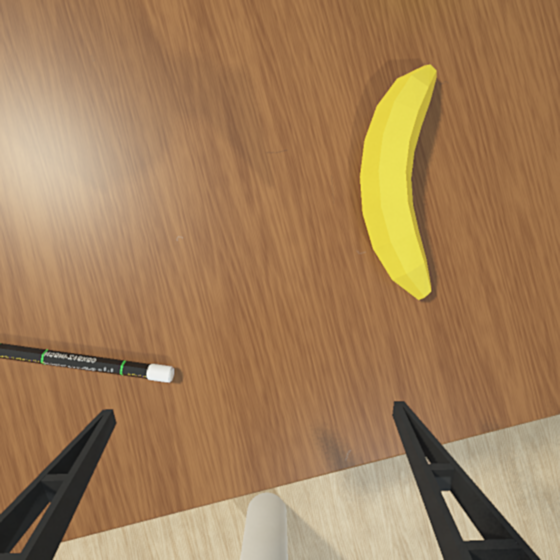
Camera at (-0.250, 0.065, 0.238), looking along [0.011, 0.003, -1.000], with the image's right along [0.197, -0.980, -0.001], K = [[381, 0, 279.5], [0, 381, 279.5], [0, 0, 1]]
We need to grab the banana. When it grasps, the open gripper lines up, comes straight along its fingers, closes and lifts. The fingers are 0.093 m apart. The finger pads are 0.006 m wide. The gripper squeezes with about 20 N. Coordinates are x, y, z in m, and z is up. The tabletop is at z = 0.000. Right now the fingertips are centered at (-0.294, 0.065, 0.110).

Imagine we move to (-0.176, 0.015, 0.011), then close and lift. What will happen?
It's held firmly, and lifts cleanly.

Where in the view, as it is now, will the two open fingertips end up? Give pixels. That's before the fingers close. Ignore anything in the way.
(308, 180) and (464, 176)
